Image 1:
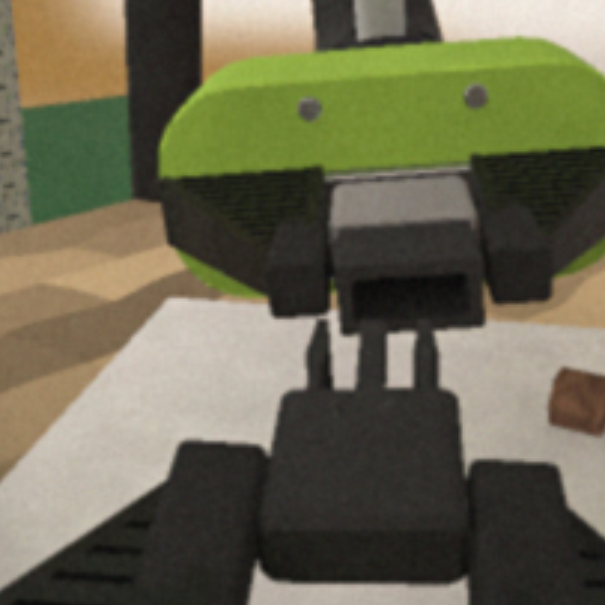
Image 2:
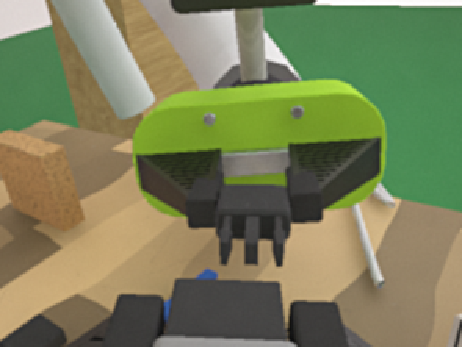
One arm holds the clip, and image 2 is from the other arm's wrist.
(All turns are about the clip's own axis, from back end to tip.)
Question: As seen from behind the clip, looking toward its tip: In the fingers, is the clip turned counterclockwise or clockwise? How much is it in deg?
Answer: Counterclockwise, 5°
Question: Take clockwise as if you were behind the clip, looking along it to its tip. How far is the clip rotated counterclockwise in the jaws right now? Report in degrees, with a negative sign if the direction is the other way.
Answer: 5
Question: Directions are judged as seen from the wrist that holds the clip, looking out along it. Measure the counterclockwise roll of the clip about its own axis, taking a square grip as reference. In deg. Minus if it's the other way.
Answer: 5
